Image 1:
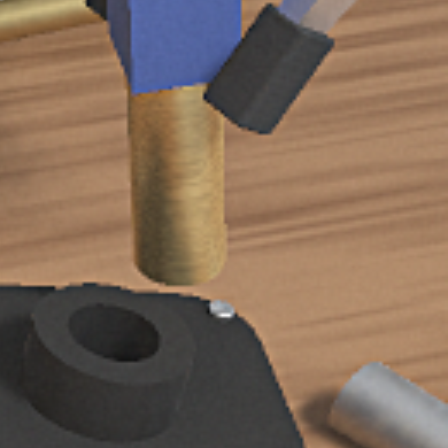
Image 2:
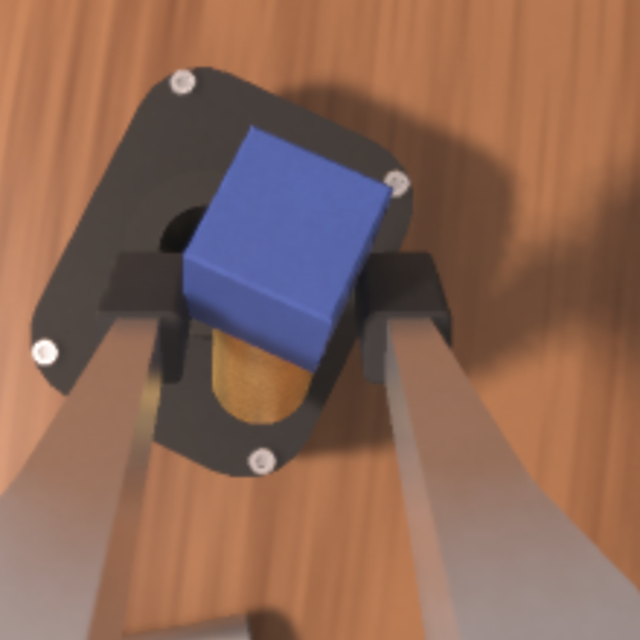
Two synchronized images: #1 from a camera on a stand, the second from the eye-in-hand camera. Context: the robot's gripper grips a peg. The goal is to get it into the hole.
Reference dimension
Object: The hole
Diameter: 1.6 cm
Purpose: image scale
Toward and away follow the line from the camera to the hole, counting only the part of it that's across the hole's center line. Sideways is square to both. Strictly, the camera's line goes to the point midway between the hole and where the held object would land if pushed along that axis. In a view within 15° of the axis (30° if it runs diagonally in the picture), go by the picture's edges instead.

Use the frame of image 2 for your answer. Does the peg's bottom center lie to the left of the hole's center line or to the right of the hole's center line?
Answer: Right

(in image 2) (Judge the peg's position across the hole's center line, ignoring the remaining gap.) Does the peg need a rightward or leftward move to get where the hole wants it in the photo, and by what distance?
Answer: Leftward, 9 mm

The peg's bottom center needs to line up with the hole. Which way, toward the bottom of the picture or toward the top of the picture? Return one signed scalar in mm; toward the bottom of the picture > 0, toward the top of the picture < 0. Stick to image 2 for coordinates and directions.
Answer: -21

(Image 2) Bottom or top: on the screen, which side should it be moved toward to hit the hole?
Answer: top

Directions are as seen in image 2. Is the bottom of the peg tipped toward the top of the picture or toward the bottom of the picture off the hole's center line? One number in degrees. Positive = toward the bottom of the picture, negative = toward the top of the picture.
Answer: 14
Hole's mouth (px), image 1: (114, 332)
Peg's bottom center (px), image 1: (178, 257)
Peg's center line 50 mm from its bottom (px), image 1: (173, 44)
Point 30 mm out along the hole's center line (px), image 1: (151, 199)
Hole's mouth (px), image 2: (206, 252)
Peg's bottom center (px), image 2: (260, 376)
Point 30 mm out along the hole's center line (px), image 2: (195, 232)
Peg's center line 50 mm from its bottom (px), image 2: (280, 277)
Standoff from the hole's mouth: 4 mm
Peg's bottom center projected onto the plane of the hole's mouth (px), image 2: (260, 376)
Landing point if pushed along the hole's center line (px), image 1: (173, 276)
